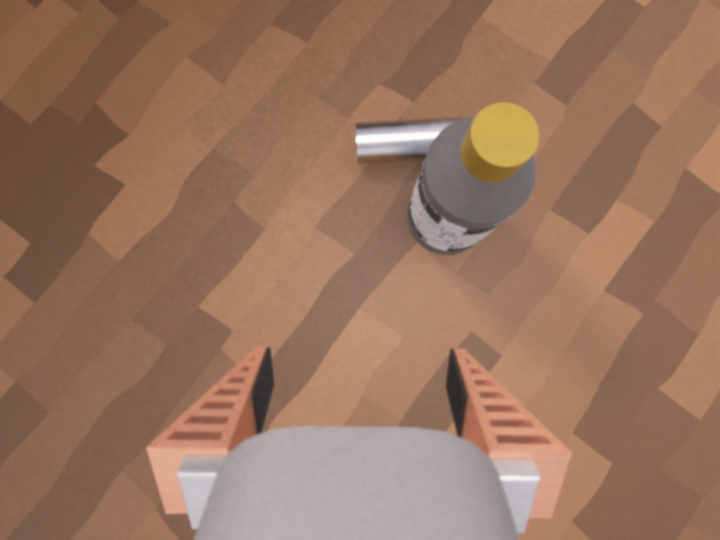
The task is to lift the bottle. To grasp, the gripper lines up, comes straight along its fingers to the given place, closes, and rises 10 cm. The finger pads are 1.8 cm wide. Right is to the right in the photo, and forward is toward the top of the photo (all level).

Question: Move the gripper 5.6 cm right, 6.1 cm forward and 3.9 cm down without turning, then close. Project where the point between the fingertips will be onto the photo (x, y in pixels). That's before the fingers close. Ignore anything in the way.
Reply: (479, 229)

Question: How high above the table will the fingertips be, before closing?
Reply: 9.4 cm

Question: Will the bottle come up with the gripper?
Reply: No.

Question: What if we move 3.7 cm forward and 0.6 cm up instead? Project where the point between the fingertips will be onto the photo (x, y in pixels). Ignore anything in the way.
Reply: (359, 265)

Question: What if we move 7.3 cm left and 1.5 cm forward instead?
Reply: (162, 326)

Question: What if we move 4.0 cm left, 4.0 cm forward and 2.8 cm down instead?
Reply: (270, 270)

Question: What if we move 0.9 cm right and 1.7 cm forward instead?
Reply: (384, 319)

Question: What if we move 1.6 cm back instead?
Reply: (360, 411)

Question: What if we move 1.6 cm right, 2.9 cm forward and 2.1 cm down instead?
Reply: (397, 293)

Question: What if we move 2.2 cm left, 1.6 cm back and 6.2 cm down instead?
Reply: (316, 391)

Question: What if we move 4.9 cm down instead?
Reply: (360, 359)
